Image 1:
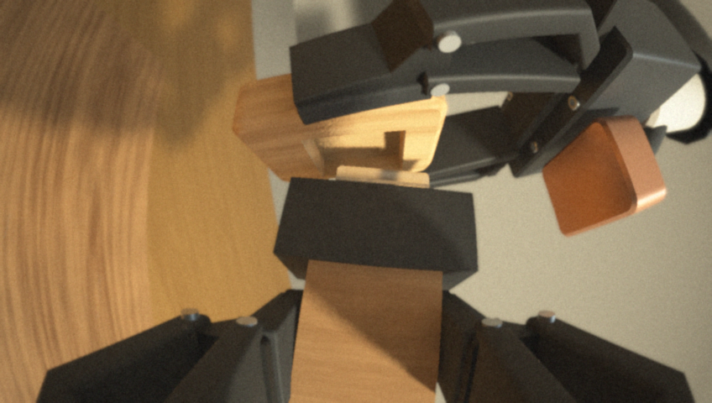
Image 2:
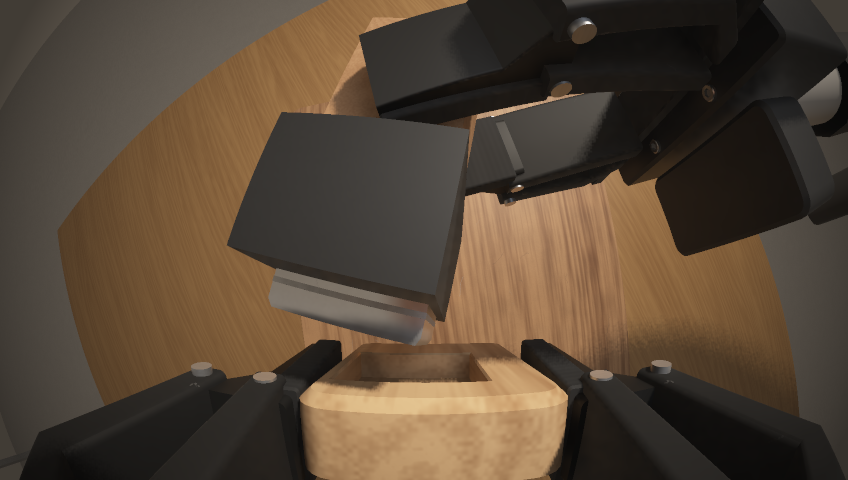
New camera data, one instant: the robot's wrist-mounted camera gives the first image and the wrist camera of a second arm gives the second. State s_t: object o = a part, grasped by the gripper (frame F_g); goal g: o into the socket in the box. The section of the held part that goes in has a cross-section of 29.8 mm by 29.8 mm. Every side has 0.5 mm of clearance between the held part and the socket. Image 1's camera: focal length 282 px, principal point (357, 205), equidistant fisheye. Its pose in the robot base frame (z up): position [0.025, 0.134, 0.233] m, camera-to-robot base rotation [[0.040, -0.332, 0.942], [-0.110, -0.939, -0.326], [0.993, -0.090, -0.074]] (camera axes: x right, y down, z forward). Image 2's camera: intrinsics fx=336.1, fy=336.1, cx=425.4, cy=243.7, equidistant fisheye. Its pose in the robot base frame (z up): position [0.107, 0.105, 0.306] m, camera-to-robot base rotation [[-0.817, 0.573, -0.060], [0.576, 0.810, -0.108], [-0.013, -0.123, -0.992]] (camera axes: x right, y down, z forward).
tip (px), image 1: (380, 191)
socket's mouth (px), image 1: (358, 157)
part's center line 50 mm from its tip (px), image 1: (368, 331)
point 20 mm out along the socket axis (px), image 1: (361, 213)
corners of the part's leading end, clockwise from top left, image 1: (340, 165), (426, 173), (412, 211), (344, 205)
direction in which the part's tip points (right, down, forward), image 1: [0.11, -0.88, 0.46]
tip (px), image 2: (358, 329)
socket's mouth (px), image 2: (412, 365)
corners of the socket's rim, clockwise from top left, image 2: (331, 378), (361, 352), (469, 352), (489, 380)
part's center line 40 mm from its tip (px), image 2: (401, 166)
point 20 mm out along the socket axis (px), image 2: (412, 281)
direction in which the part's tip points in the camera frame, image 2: [-0.22, 0.94, -0.26]
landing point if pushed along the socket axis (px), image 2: (359, 370)
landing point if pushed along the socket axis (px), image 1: (379, 168)
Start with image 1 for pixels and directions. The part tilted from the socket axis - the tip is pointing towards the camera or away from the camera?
away
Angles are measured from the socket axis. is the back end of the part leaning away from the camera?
no
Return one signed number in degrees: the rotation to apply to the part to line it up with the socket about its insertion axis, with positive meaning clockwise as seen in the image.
-5
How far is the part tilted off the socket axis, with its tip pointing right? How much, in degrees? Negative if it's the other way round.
8
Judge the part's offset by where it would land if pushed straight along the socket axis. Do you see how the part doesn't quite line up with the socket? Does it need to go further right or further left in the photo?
It needs to go further left.
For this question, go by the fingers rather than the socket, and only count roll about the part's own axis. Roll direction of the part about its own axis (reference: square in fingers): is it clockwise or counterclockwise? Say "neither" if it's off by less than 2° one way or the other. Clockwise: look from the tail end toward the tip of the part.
neither
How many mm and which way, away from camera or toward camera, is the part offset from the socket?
11.2 mm away from the camera.
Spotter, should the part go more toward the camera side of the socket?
Yes
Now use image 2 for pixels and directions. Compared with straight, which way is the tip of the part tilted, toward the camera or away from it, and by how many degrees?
Toward the camera, 6°
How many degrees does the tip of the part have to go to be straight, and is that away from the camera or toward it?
6°, away from the camera
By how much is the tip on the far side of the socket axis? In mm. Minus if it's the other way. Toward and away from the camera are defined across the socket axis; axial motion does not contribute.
-5.5
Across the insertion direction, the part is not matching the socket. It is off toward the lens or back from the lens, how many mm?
Toward the lens, 5.5 mm.
